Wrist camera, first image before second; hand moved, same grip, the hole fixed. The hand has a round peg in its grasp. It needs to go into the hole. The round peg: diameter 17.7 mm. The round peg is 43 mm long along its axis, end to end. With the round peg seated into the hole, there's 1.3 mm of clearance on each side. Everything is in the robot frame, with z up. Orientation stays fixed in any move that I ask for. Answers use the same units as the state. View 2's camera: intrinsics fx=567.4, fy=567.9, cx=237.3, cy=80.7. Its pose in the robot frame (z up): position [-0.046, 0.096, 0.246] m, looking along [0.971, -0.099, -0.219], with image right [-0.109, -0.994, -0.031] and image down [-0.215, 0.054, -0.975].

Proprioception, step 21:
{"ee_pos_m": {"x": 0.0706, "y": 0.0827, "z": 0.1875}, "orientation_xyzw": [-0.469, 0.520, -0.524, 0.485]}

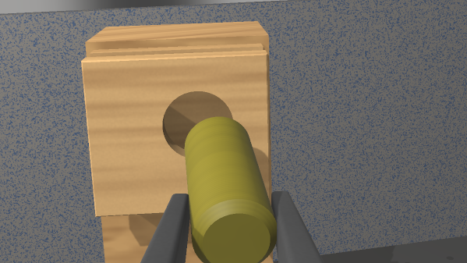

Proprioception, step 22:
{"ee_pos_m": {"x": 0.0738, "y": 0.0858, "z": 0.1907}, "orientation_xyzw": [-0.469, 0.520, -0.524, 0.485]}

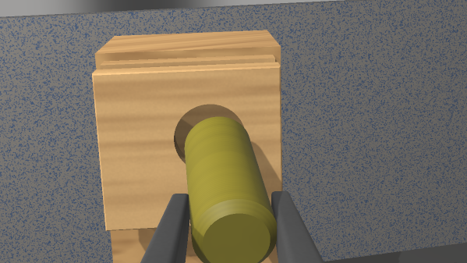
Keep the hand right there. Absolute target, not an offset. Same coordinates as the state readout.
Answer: {"x": 0.0738, "y": 0.0858, "z": 0.1907}
